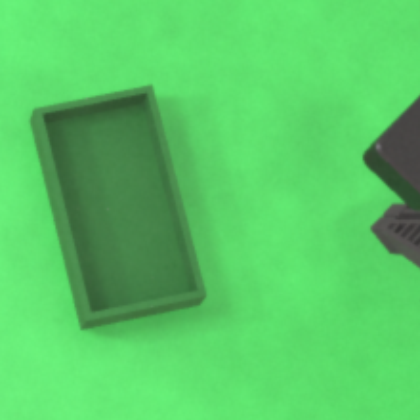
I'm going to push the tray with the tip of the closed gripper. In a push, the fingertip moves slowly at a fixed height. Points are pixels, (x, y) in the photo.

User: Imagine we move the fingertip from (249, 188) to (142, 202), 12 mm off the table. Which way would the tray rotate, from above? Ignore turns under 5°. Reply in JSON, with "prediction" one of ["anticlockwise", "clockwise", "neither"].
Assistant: {"prediction": "neither"}
